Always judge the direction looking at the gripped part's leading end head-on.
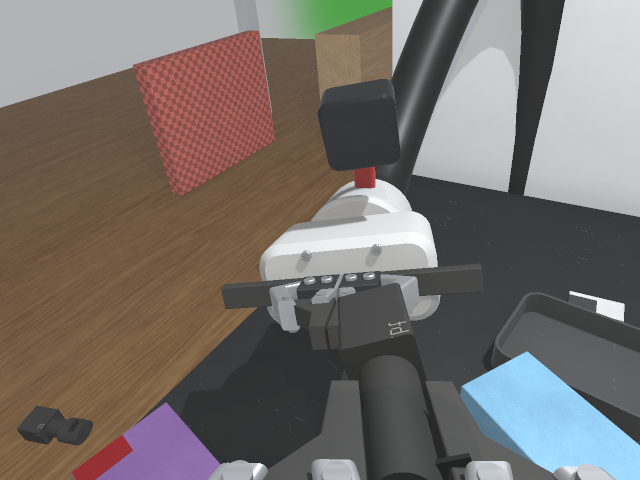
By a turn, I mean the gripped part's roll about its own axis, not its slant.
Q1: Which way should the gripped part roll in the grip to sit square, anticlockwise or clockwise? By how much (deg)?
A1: Anticlockwise, 17.6°
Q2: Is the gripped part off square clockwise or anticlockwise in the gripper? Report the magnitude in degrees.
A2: Clockwise, 17.6°
